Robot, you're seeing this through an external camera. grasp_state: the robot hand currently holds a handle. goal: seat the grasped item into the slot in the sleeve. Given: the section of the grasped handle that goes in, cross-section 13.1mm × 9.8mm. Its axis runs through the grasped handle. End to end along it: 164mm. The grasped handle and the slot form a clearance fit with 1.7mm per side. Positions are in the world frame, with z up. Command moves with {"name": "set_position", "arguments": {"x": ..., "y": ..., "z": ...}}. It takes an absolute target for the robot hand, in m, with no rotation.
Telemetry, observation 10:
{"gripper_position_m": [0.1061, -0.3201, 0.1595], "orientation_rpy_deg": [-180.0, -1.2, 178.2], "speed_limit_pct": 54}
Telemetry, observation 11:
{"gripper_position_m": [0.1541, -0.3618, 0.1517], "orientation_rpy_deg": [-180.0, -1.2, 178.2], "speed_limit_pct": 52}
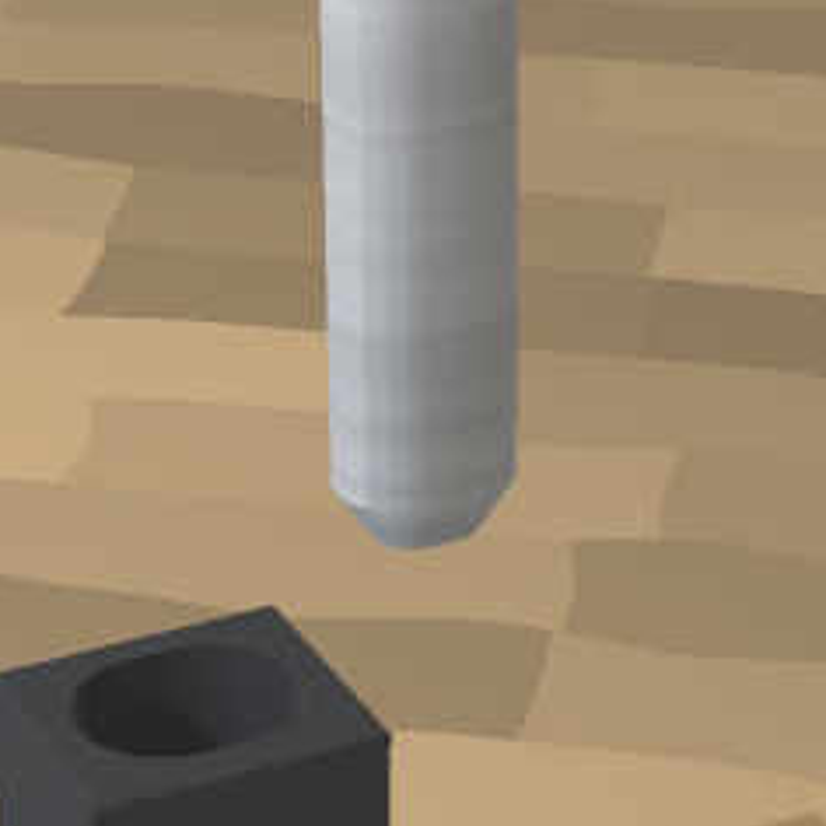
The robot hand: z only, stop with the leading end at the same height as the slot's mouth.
{"name": "set_position", "arguments": {"x": 0.1541, "y": -0.3618, "z": 0.1421}}
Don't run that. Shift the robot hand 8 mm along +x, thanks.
{"name": "set_position", "arguments": {"x": 0.1621, "y": -0.3618, "z": 0.1517}}
